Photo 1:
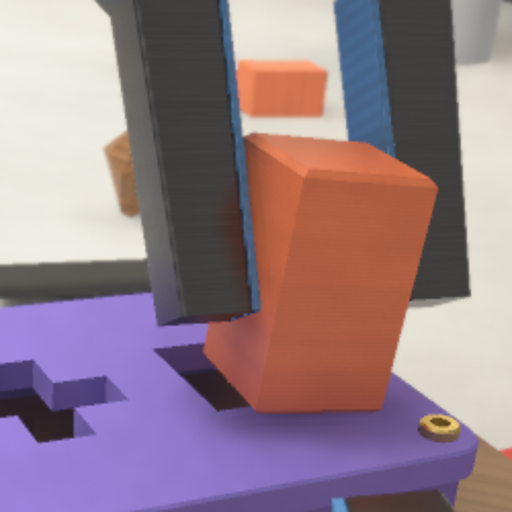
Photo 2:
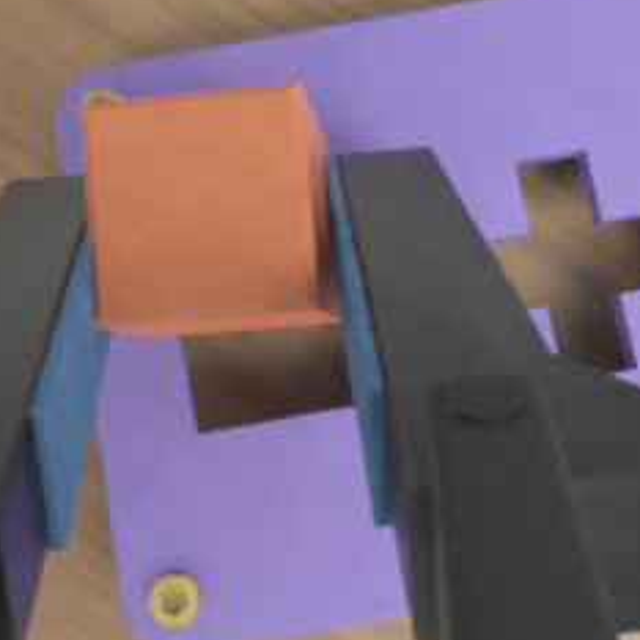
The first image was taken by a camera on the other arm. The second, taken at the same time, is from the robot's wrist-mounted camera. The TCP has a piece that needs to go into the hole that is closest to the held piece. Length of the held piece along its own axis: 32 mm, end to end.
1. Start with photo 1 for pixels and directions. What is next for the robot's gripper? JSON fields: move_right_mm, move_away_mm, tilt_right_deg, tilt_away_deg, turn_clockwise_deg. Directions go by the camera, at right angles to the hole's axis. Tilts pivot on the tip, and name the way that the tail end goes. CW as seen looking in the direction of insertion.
{"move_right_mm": -5.8, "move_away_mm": 6.2, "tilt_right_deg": -5, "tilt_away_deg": -3, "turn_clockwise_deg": -6}
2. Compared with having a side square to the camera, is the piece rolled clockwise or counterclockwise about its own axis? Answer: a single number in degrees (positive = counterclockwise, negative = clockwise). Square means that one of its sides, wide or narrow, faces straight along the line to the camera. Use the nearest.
30
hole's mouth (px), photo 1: (249, 369)
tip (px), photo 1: (289, 386)
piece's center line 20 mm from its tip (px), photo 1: (319, 247)
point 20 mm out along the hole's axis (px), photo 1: (264, 235)
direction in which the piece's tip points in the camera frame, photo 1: [-0.17, 0.89, 0.42]
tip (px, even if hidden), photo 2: (247, 239)
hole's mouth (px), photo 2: (276, 316)
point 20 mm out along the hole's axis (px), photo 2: (273, 305)
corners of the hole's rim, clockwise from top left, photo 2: (164, 236), (355, 202), (393, 399), (195, 434)
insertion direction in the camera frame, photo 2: [0.04, 0.23, 0.97]
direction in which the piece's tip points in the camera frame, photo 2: [0.14, 0.21, 0.97]
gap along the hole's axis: 1.1 mm
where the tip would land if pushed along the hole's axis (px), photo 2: (248, 241)
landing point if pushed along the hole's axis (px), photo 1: (288, 393)
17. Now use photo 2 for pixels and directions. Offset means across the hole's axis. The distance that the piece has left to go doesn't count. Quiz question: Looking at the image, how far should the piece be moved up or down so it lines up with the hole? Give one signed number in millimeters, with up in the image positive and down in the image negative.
-8.0 mm
